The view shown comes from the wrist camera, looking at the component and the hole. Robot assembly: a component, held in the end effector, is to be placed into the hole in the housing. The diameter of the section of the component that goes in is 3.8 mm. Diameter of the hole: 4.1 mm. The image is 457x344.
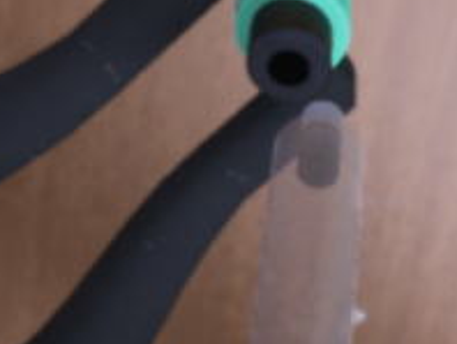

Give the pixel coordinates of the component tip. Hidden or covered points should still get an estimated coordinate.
(323, 116)

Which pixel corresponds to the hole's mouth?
(288, 68)

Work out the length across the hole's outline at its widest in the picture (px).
45 px

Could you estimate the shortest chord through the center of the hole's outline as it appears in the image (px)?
37 px

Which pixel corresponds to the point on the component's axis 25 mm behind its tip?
(303, 317)

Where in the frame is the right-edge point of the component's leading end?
(343, 118)

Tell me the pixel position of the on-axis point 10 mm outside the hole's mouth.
(283, 135)

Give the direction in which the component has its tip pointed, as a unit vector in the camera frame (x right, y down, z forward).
[0.03, -0.82, 0.57]

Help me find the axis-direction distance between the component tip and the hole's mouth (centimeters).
0.46 cm

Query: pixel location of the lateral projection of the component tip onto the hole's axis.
(286, 98)

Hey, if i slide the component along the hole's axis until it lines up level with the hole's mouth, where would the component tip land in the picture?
(324, 86)

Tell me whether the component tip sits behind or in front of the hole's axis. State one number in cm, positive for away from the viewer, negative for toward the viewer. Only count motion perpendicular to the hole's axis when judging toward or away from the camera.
+0.16

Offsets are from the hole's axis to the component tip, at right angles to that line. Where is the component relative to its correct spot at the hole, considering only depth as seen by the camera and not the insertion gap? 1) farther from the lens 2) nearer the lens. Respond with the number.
1

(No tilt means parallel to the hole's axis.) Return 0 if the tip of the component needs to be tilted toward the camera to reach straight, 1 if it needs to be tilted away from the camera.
1

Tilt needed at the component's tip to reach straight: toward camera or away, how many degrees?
Away, 4°

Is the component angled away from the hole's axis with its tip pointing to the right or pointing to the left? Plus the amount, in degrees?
right, 2°

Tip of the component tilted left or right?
Right

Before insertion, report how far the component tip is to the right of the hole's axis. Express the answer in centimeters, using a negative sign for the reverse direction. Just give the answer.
+0.35
